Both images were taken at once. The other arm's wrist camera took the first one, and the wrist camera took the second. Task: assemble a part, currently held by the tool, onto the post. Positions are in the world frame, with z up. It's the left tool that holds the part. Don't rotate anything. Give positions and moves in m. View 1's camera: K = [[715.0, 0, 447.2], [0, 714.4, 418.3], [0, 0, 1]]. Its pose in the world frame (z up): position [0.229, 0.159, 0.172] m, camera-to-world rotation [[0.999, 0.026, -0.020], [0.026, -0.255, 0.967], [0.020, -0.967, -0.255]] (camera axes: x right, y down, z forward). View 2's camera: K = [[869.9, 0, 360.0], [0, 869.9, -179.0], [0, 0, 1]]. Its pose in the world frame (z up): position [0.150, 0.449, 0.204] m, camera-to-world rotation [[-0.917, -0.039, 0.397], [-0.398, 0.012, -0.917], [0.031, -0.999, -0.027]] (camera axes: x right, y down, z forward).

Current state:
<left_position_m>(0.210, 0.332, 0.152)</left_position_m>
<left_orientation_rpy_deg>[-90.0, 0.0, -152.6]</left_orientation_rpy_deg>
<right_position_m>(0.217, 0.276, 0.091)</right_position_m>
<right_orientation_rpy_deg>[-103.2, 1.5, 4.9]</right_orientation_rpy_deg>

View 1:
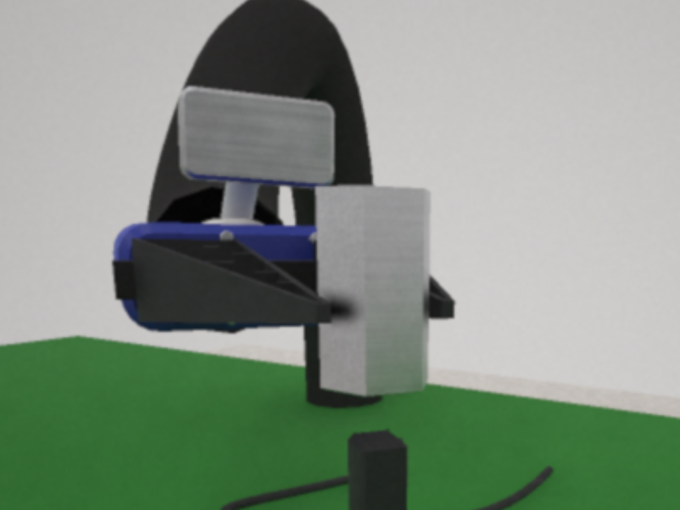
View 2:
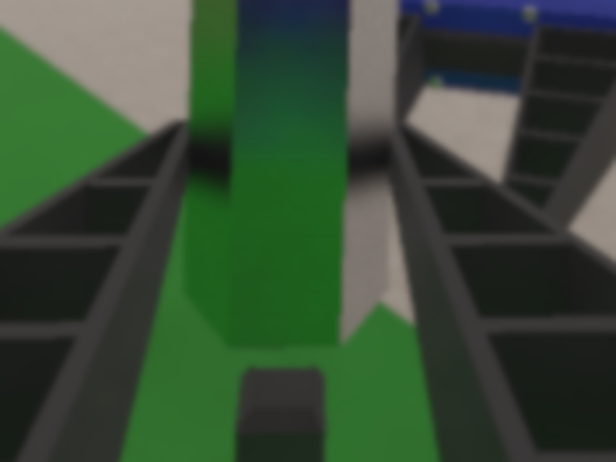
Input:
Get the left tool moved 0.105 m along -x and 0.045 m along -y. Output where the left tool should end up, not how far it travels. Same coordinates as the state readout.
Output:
(0.105, 0.287, 0.152)
